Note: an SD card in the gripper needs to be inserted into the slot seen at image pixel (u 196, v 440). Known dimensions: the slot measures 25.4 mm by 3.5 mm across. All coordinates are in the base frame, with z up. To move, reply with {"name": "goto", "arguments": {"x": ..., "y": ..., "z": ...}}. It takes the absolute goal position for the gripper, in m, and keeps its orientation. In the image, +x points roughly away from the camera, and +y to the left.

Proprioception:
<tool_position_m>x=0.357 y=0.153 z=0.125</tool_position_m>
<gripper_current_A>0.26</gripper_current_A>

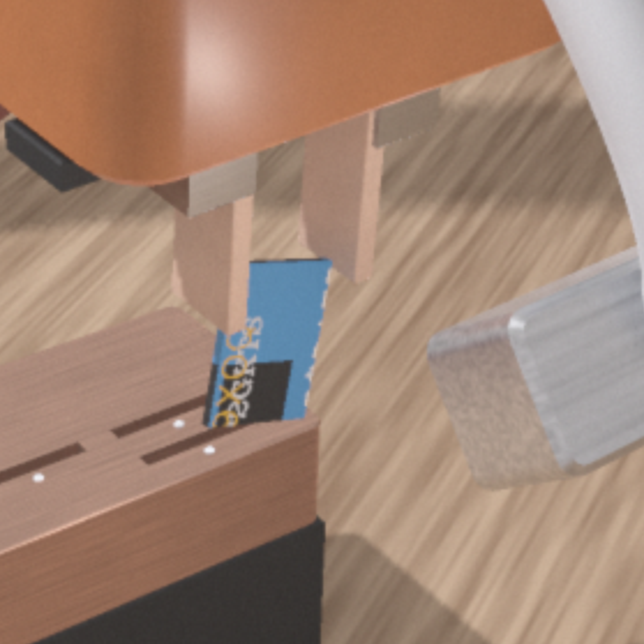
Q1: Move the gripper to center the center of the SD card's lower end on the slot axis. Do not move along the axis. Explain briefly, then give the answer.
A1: Now at x=0.357 y=0.153 z=0.125
Move by x=0.016 y=0.011 z=0.000
x: 0.357 + 0.016 = 0.373
y: 0.153 + 0.011 = 0.164
z: 0.125 + 0.000 = 0.125
Final answer: {"name": "goto", "arguments": {"x": 0.373, "y": 0.164, "z": 0.125}}
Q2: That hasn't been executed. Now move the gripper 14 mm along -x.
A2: {"name": "goto", "arguments": {"x": 0.343, "y": 0.153, "z": 0.125}}
